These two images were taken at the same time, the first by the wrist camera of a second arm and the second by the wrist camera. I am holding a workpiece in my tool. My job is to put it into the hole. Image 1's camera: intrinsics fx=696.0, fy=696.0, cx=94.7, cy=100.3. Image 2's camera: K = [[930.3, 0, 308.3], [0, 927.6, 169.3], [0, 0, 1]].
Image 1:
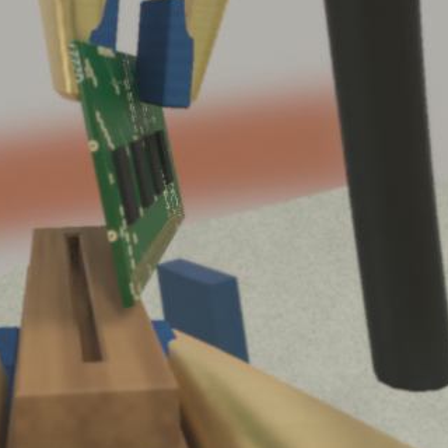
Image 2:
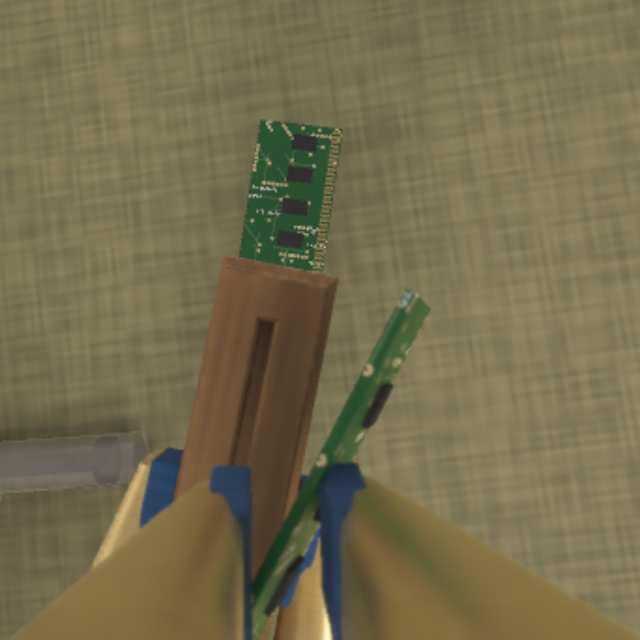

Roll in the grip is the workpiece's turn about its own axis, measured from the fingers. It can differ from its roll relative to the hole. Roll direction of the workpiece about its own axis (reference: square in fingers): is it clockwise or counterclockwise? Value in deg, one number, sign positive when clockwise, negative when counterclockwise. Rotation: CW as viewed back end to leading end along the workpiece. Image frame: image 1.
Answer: 29.8
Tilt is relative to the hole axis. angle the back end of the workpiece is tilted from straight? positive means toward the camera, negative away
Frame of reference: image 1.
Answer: -3.2°
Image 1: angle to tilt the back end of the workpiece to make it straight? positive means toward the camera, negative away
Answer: +3.2°
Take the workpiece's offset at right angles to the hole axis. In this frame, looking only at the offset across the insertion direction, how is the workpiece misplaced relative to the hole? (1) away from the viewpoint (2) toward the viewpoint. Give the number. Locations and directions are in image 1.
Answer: 1
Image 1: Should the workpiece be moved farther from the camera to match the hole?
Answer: No
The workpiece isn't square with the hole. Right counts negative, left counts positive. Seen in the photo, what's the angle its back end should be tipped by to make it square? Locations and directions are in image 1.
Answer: -10.4°
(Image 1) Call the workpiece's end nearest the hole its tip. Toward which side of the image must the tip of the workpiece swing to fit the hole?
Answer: Left
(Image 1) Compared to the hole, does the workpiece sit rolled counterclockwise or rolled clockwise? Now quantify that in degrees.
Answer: clockwise, 16.8°
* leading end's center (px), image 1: (162, 251)
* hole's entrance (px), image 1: (80, 278)
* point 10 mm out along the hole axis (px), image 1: (78, 217)
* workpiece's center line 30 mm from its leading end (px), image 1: (128, 86)
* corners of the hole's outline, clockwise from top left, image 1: (67, 234), (78, 234), (103, 358), (82, 359)
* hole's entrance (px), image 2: (226, 529)
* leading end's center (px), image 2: (330, 493)
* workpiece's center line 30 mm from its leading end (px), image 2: (294, 525)
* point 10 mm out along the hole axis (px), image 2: (218, 548)
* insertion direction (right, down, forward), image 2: [0.02, 0.10, 1.00]
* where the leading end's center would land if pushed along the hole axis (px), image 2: (330, 490)
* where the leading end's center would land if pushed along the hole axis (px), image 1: (162, 260)
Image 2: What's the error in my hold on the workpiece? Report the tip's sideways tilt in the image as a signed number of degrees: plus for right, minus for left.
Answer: 9.0°
